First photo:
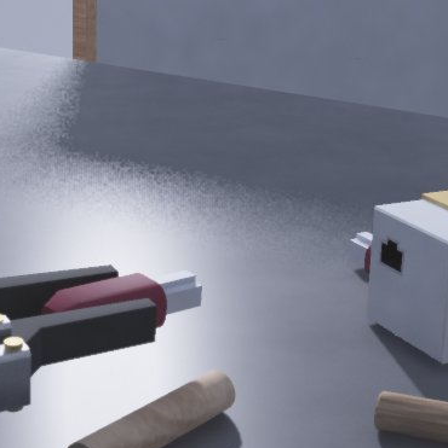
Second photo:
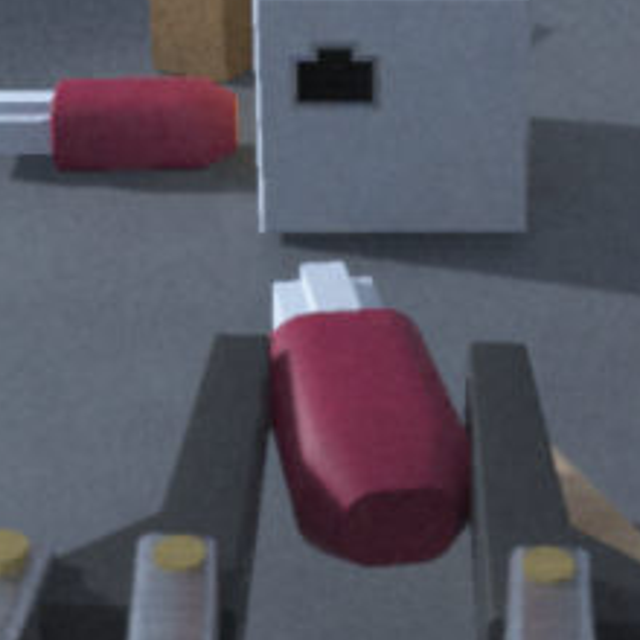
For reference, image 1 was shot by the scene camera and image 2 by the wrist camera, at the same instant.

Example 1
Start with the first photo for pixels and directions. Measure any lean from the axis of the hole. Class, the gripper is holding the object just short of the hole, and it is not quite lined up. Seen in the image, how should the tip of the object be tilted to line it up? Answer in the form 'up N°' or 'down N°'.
down 4°
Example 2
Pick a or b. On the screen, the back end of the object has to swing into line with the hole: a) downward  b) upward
b
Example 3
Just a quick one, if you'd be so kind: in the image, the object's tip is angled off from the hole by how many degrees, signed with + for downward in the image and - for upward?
-4°
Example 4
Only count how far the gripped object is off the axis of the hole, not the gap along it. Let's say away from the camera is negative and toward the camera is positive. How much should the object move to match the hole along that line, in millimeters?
-0.8 mm
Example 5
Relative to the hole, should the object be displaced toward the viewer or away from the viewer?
Away from the viewer
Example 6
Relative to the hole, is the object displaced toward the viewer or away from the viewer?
Toward the viewer
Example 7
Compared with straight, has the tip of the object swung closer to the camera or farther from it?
farther
